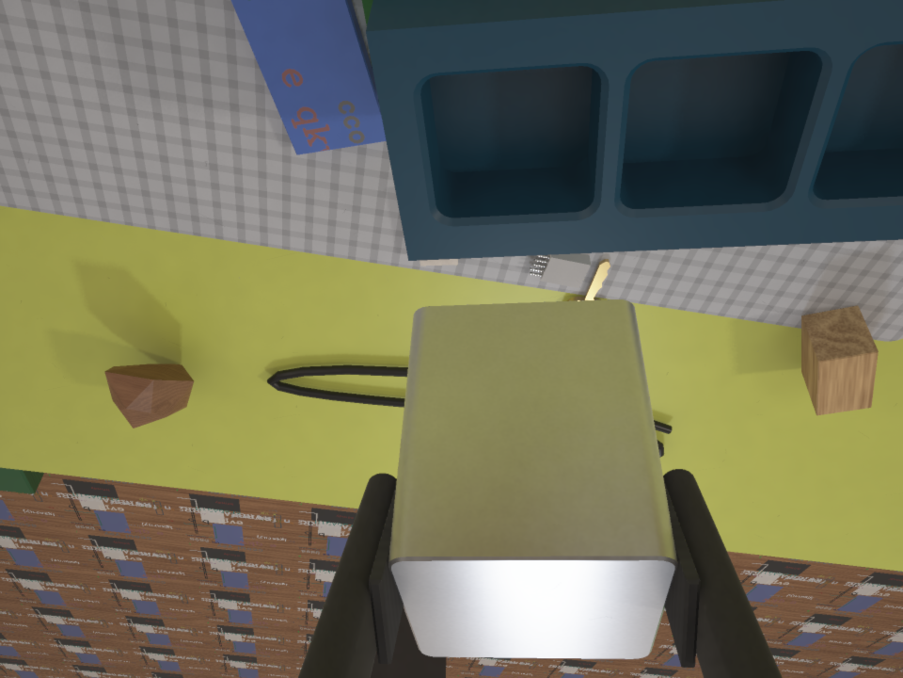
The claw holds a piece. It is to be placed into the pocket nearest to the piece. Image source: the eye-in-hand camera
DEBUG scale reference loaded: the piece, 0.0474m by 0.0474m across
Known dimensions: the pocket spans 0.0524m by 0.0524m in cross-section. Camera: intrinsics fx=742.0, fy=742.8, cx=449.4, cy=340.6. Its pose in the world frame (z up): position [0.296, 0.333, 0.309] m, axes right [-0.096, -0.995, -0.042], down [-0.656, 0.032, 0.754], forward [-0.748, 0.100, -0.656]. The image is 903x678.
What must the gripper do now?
It's lined up and straight, so guide it straight in.

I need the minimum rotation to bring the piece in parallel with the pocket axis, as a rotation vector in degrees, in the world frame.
[0, 0, 0]

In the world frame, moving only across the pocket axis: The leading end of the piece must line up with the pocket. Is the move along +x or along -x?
+x

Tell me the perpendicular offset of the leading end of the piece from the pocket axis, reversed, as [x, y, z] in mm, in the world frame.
[1.7, 1.7, 0.0]

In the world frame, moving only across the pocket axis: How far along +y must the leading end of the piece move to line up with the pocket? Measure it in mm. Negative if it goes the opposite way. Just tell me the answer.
2

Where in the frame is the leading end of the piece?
(524, 371)

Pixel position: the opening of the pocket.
(512, 152)

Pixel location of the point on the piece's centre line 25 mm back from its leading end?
(527, 462)

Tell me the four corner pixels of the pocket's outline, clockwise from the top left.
(417, 80), (603, 68), (593, 215), (437, 222)

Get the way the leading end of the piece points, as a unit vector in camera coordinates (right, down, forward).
[0.04, -0.75, 0.66]

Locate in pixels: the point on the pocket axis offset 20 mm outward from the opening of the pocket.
(513, 193)

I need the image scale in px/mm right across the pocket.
3.2

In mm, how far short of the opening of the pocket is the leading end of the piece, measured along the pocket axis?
85 mm

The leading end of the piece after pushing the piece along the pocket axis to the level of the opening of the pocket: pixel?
(517, 157)

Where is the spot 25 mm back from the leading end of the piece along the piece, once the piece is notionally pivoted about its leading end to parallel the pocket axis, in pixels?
(527, 462)

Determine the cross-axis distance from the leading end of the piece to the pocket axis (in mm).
2
